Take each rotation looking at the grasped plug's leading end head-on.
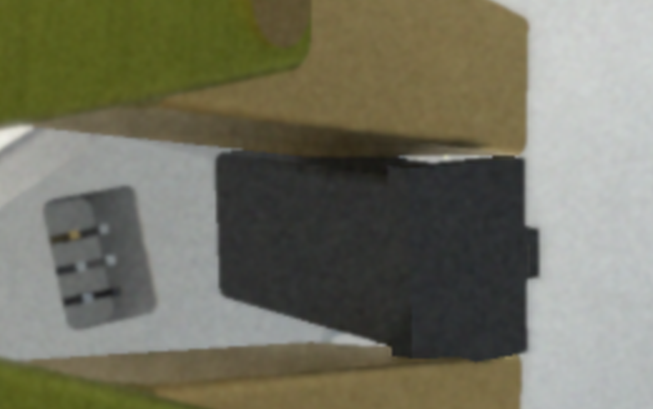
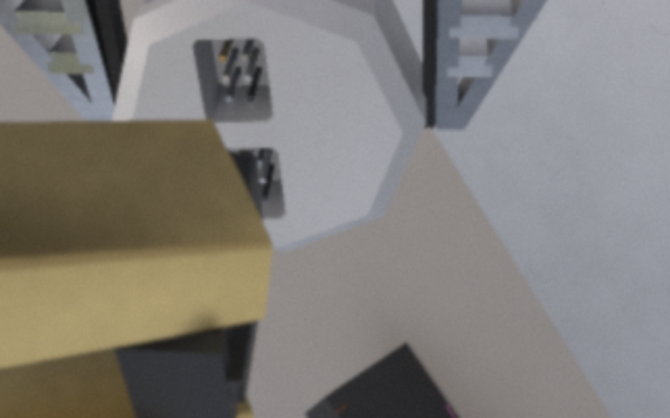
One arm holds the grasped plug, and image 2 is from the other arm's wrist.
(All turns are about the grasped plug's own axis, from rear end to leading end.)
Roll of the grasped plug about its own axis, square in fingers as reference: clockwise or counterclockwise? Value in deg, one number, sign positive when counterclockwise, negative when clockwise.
-7.1
